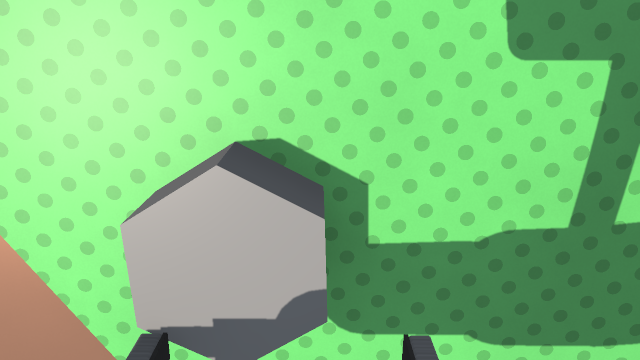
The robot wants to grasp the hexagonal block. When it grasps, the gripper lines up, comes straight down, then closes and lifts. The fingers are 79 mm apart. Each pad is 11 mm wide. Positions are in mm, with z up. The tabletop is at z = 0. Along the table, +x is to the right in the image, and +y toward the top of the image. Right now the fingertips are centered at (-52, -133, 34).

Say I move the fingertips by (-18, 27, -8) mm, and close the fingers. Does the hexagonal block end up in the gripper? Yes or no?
Yes
